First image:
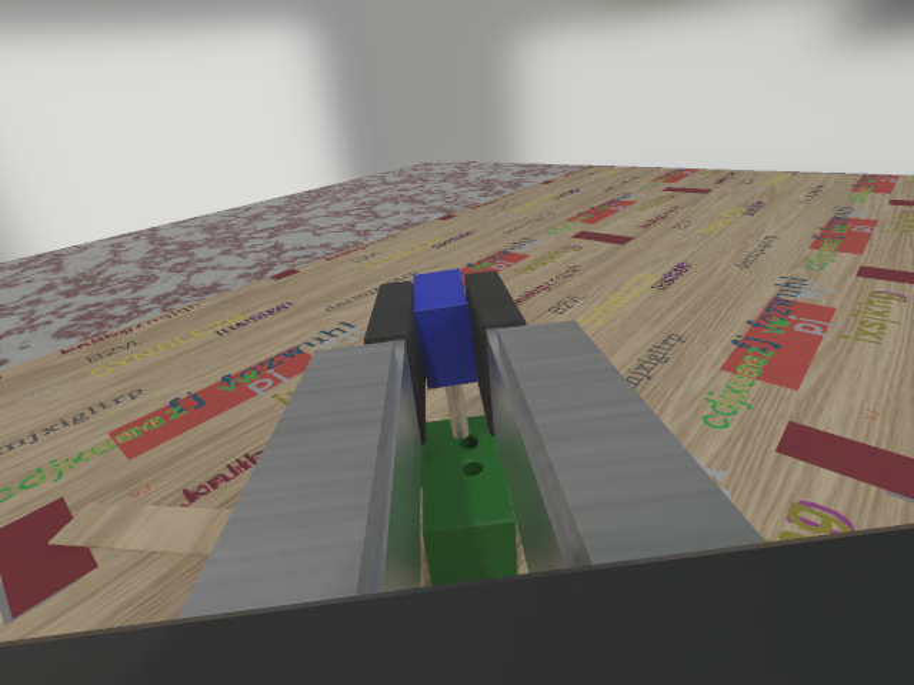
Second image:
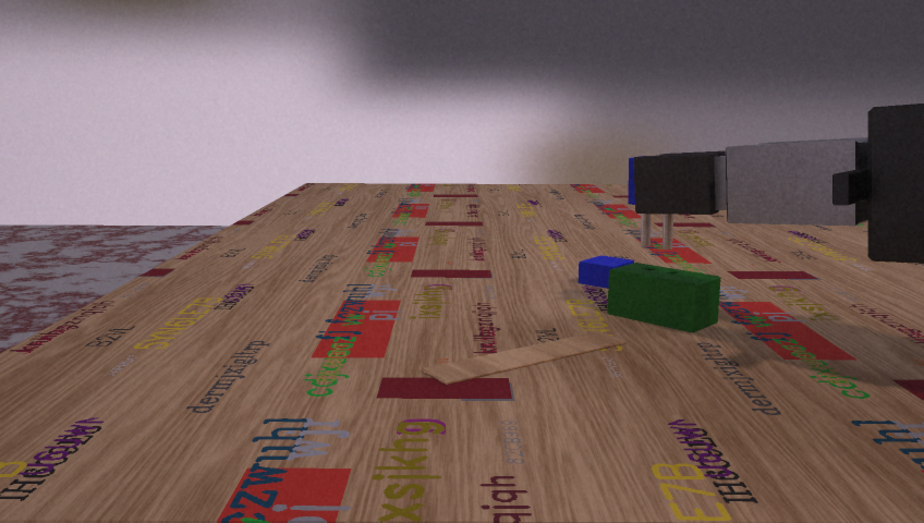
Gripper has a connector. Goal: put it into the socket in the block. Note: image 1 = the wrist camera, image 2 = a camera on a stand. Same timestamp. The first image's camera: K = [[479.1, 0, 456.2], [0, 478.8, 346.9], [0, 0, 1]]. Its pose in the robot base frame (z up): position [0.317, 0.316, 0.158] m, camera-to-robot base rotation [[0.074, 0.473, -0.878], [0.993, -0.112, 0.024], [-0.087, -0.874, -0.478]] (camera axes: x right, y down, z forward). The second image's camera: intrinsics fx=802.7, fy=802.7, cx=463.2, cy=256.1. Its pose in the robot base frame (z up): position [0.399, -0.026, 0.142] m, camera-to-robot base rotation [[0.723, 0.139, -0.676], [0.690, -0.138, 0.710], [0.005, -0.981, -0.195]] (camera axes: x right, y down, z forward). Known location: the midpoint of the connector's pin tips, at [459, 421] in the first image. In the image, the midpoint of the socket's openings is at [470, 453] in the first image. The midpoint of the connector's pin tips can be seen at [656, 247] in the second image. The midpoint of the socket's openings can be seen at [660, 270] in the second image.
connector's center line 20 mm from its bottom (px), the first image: [450, 364]
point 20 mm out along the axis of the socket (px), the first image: [465, 400]
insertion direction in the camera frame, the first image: [0.09, 0.87, 0.48]
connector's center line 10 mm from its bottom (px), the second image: [656, 226]
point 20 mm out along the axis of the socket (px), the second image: [662, 230]
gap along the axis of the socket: 11.8 mm
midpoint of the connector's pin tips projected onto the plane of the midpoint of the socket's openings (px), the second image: [654, 270]
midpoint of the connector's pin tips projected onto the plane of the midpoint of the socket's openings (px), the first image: [462, 451]
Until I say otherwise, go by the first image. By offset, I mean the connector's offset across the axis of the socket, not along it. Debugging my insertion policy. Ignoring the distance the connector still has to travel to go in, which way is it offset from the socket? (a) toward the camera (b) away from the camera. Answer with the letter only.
b
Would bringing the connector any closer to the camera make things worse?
No
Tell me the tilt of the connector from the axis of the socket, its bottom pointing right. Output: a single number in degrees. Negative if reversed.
2
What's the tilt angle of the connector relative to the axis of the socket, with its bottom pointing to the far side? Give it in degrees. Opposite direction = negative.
0
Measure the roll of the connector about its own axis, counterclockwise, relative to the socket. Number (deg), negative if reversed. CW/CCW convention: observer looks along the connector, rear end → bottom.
0
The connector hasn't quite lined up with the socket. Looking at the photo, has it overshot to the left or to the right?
It has overshot to the left.
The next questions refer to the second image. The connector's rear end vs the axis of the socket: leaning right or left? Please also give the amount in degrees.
1° left
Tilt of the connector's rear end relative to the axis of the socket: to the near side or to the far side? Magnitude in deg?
2° to the near side
